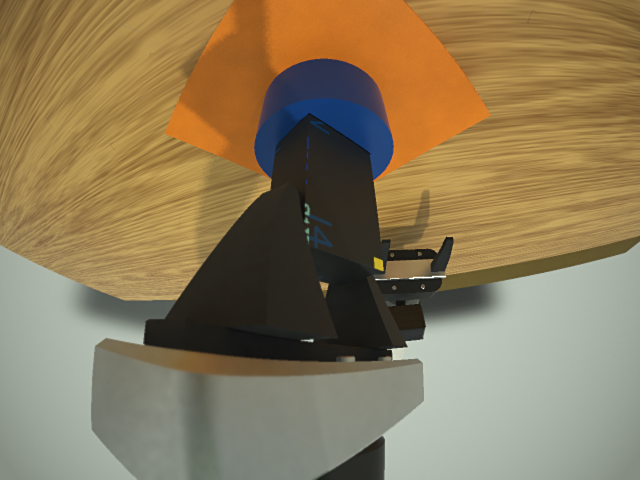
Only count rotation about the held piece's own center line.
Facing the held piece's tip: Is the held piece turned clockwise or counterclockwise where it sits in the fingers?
clockwise
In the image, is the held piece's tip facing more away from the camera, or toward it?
away
